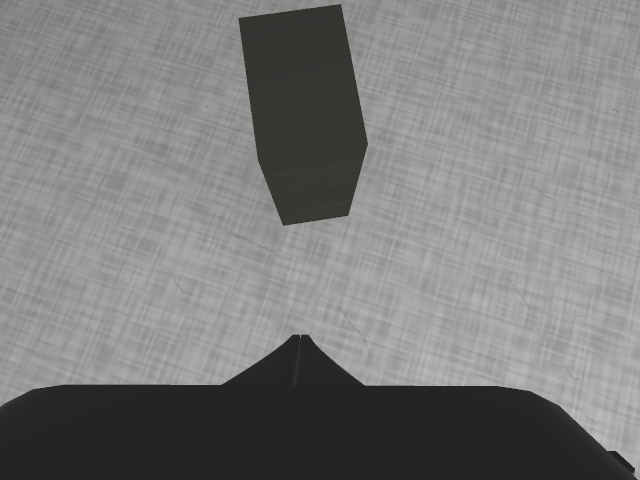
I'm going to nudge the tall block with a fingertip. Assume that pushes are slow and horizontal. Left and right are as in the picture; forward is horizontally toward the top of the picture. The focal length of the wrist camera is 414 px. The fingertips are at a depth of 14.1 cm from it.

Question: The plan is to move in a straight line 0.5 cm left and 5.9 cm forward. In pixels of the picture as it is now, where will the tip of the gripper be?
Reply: [289, 192]

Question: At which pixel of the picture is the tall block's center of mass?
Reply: [305, 139]

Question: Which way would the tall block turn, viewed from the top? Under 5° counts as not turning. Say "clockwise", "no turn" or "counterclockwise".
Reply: clockwise
